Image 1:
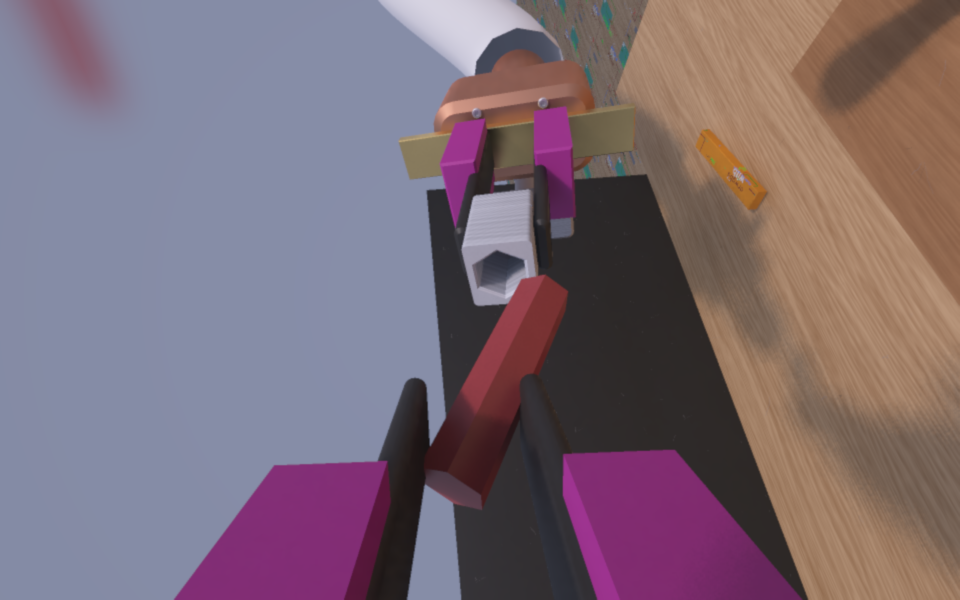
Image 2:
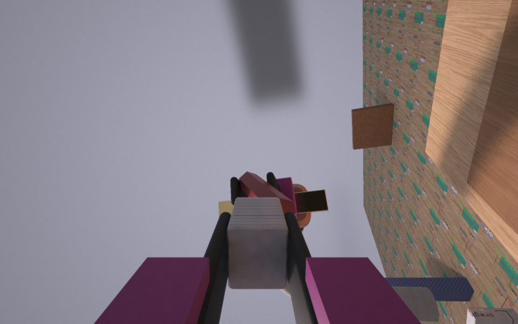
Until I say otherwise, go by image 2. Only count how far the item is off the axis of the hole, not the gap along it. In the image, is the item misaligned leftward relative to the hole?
No

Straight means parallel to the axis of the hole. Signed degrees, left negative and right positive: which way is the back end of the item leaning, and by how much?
-18.8°

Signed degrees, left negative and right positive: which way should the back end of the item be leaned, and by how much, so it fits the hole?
+18.8°

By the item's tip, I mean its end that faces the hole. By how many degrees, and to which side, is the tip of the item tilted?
18.8° to the right

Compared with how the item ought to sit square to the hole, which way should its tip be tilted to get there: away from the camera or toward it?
Toward it

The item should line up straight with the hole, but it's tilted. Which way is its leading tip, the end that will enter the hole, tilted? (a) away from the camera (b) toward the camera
a

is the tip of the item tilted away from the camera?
yes
